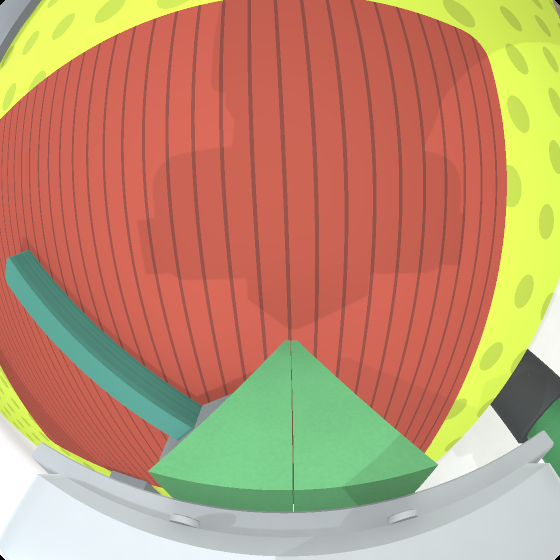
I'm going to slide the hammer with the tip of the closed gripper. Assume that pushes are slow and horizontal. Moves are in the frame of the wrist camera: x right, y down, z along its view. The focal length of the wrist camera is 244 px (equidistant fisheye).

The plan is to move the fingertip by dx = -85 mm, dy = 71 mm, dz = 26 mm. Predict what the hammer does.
It slides, and turns counterclockwise by about 45° (seen from above).

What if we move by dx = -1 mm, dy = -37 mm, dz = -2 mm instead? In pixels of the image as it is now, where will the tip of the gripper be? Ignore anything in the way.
[287, 254]
